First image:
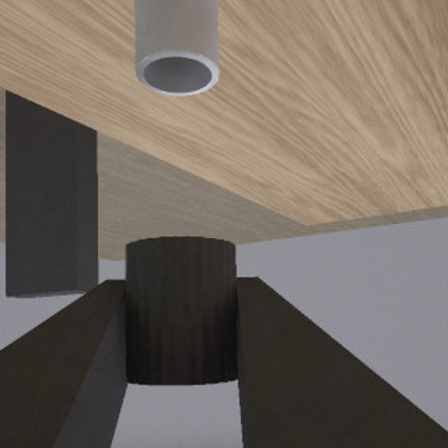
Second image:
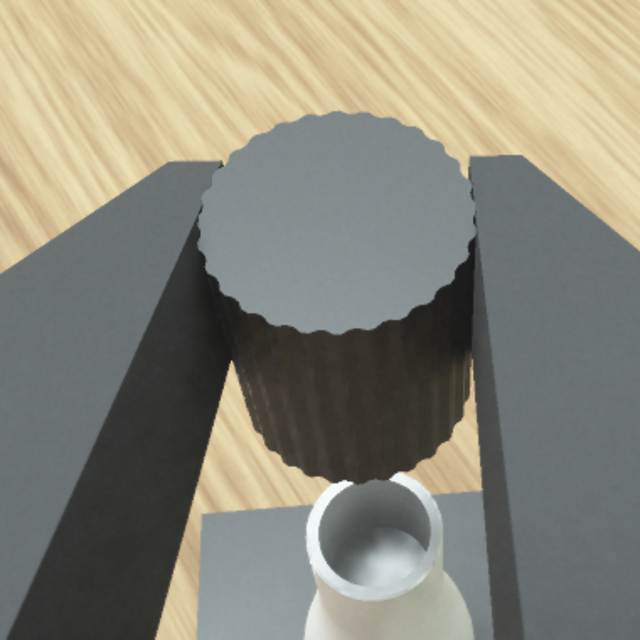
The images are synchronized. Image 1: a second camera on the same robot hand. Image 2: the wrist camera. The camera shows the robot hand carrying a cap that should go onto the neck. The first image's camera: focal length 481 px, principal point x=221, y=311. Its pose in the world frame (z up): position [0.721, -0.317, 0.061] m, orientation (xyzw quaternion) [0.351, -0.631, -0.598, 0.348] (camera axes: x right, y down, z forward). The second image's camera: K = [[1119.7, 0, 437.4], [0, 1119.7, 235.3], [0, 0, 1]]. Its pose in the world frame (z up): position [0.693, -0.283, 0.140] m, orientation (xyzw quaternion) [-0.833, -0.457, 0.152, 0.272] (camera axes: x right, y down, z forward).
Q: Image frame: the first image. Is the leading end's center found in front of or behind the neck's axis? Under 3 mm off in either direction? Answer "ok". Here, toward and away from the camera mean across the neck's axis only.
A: ok
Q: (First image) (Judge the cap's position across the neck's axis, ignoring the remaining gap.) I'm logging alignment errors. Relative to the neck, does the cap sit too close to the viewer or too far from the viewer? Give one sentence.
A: It sits too far from the viewer.
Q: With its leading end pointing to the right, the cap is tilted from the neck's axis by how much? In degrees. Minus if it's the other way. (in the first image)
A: 0
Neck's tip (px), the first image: x=177, y=76
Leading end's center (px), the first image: x=180, y=247
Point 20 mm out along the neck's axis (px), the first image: x=179, y=175
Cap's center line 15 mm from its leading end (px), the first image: x=182, y=322
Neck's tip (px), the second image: x=374, y=531
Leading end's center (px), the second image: x=358, y=379
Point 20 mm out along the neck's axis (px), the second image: x=365, y=459
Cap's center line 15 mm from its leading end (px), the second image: x=347, y=294
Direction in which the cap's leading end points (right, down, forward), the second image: [0.00, 0.59, 0.81]
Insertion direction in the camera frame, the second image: [0.00, 0.59, 0.81]
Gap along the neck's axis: 33.8 mm
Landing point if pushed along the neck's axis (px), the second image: x=375, y=515
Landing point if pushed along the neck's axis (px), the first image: x=178, y=81
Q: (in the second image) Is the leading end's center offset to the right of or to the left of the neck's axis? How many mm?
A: 0.3 mm right
